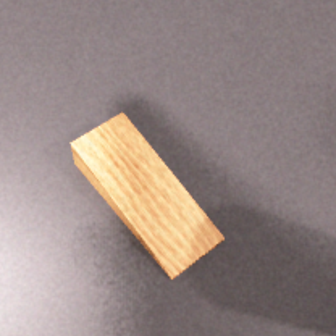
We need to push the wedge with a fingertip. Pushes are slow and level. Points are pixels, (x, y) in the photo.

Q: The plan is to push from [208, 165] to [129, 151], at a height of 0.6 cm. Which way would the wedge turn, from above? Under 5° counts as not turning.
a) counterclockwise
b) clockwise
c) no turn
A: a

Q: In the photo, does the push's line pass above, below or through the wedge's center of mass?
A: Above it

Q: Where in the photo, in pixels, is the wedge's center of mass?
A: [132, 179]

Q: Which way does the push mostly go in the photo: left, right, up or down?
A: left
